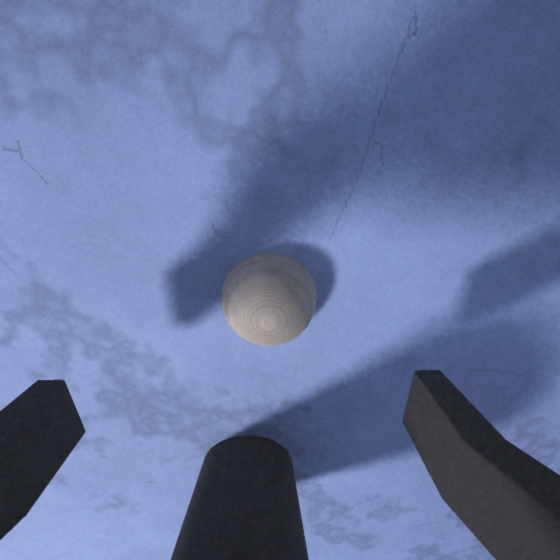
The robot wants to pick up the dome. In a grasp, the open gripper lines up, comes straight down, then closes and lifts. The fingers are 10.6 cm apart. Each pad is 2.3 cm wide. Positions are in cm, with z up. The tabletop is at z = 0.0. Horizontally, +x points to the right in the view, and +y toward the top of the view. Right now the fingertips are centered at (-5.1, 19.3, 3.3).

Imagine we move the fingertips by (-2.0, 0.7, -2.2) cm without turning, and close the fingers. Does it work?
No.
